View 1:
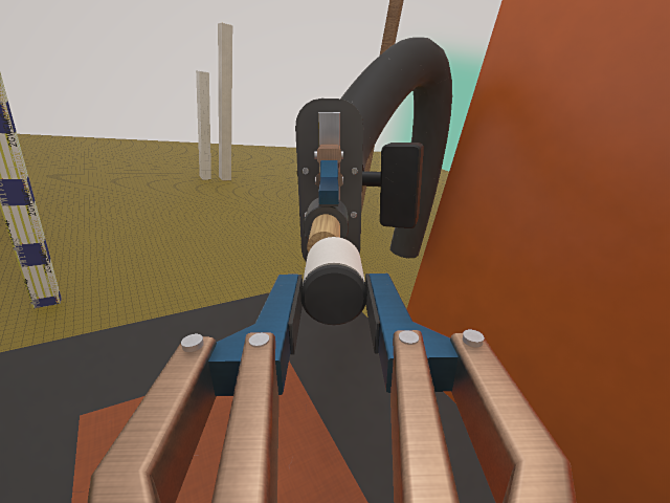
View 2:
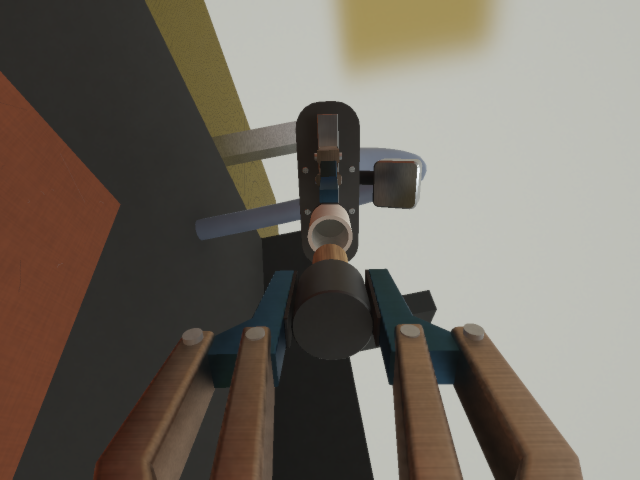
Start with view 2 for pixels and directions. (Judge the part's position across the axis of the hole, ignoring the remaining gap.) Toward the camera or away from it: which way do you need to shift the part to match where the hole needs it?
Toward
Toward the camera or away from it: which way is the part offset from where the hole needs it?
Away
